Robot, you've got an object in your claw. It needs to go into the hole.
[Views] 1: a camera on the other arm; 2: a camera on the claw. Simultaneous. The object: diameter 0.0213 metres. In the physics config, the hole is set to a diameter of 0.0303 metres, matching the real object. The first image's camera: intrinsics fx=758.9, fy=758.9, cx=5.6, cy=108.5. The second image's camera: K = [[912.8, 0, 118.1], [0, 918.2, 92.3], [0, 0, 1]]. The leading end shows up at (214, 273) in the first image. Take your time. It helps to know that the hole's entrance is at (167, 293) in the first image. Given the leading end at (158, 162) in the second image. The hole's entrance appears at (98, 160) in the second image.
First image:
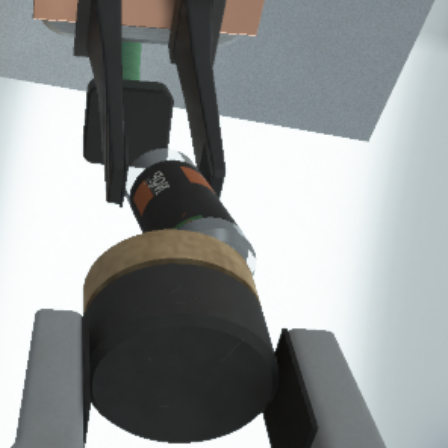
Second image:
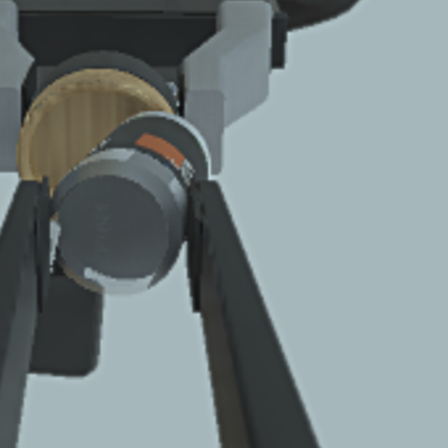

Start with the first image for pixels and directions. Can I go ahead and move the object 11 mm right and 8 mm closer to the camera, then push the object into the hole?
Not yet. That move goes the wrong way. Swing the object's rear end 11° right and 7° closer to the camera, pivoting on its leading end. Move the object 11 mm left and 8 mm closer to the camera. Then guide it straight in.

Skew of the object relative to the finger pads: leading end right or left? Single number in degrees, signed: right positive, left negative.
+11
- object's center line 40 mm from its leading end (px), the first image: (164, 190)
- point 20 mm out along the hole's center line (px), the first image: (158, 230)
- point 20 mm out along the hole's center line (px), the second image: (92, 201)
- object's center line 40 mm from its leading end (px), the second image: (119, 219)
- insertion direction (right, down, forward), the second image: [0.04, -0.32, 0.95]
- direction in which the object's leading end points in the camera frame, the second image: [0.19, -0.15, 0.97]
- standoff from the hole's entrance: 12 mm
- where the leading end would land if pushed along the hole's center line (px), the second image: (157, 139)
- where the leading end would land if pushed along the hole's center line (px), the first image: (223, 314)

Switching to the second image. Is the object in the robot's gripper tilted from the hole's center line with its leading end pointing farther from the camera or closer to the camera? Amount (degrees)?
farther, 9°

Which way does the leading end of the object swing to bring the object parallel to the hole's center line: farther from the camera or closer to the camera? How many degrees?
closer, 9°
